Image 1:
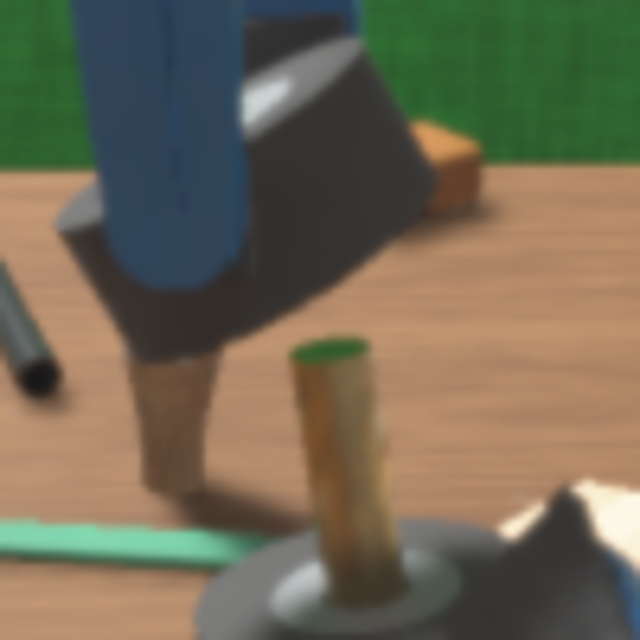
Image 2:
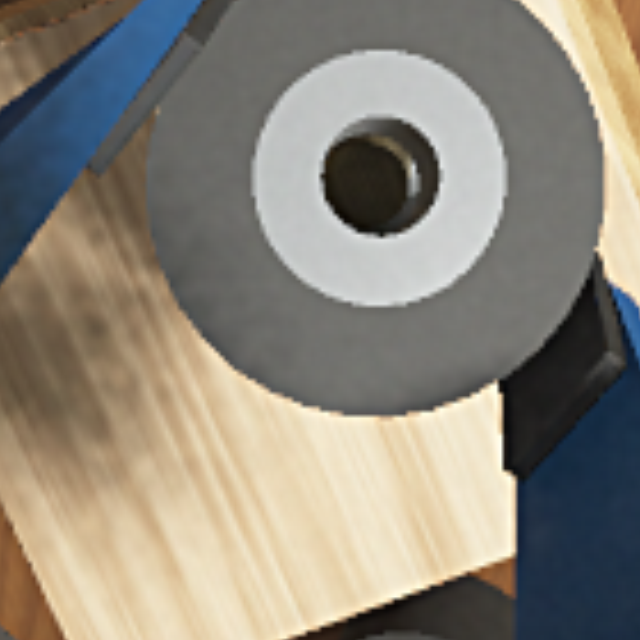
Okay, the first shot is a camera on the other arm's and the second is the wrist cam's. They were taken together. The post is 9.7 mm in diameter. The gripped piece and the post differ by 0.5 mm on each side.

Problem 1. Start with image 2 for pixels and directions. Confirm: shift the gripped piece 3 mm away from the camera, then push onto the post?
No. Tilt the gripped piece's rear end 3.1 deg left and 21.5 deg away from the camera, pivoting on its leading end. Then make that move, and slide it straight on.
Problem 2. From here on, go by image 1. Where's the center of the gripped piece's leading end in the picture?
(288, 267)
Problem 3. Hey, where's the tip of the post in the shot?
(329, 349)
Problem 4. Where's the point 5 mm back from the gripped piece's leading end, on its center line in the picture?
(266, 230)
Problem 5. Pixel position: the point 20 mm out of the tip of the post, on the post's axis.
(303, 179)
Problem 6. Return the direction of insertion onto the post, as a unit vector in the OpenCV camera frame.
[0.15, 0.98, 0.08]
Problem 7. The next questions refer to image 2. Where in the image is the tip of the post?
(364, 185)
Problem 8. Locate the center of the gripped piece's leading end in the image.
(366, 186)
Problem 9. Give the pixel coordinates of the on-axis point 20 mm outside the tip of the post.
(349, 249)
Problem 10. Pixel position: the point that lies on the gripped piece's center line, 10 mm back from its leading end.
(374, 180)
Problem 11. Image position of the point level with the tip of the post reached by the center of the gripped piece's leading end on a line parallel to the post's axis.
(373, 157)
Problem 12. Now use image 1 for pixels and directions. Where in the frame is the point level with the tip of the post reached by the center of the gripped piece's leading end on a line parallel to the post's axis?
(301, 354)
